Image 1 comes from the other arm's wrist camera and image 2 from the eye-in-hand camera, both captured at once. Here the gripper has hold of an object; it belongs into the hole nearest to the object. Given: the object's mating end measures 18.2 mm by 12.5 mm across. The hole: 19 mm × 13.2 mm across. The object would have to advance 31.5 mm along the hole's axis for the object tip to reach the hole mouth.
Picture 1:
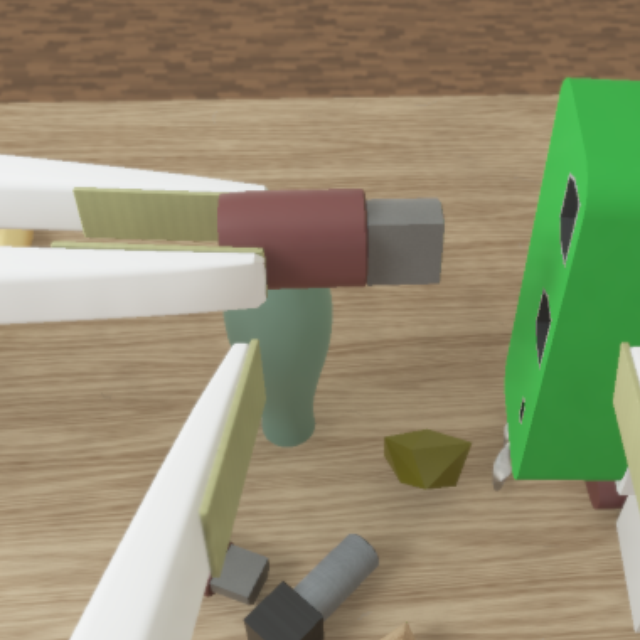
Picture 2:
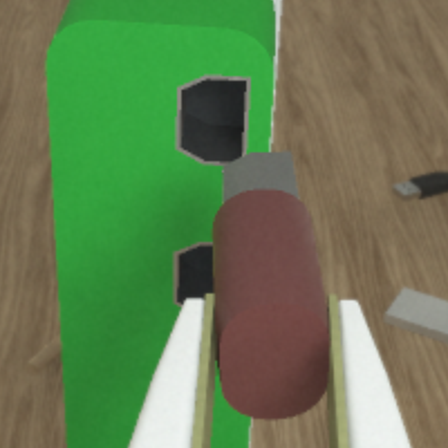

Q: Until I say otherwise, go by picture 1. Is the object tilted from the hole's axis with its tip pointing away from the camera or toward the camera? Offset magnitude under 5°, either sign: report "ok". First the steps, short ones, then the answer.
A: If it were straight, the object would be seen about 86° from end-on
It's seen about 83° from end-on
Its tail end leans 86 - 83 = 3° toward the camera, so its tip points away from the camera
Answer: ok

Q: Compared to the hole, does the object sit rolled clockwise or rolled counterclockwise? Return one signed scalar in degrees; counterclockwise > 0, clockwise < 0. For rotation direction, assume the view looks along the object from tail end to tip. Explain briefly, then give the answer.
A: Across its tip, its midline runs from (437, 265) to (442, 205)
Matched to the hole, that would run from (436, 264) to (442, 207)
So it's rolled about 3° counterclockwise
Answer: 3

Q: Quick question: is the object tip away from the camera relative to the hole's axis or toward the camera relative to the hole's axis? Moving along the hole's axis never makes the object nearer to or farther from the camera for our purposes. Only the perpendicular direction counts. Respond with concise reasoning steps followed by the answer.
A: Picture 1: tip at (439, 236), hole at (568, 215)
Picture 2: tip at (256, 195), hole at (212, 121)
Let g be the gap along the axis, d the offset away from picture 1's camera, and s the offset downward in picture 1
s ≈ 5.8 mm
In picture 1 it looks 29.2 mm out along the axis: 0.98 g + 0.21 d = 29.2
In picture 2 it looks 9.7 mm across the axis (right is positive): -0.68 d + 0.73 s = 9.7
Solving: g = 31.5 mm, d = -8.0 mm
Answer: toward

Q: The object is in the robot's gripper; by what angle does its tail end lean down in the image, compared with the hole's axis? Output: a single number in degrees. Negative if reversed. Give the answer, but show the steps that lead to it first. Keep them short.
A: Tip at (439, 236)
30 mm back along its center line: (308, 239)
If it were straight, that would be at (308, 232)
The difference has a component of 6.9 px down in the image
At about 4.41 px/mm, that's 6.9 / 4.41 = 1.6 mm
Its tail end leans asin(1.6 / 30) = 3° that way, so its tip points up in the image
Answer: 3

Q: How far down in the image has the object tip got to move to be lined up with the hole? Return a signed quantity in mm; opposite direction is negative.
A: -5.8

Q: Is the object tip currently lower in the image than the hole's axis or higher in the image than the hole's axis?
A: lower
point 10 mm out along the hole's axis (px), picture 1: (527, 214)
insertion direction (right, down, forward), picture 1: [1.00, 0.02, 0.07]
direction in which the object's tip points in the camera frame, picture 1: [0.99, -0.03, 0.12]
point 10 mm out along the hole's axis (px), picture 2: (209, 143)
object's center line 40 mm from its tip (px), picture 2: (270, 327)
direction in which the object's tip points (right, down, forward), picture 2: [-0.06, -0.57, 0.82]
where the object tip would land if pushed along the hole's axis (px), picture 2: (259, 118)
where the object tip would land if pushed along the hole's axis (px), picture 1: (574, 240)

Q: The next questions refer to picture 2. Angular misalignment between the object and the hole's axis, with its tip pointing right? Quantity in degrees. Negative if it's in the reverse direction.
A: -4
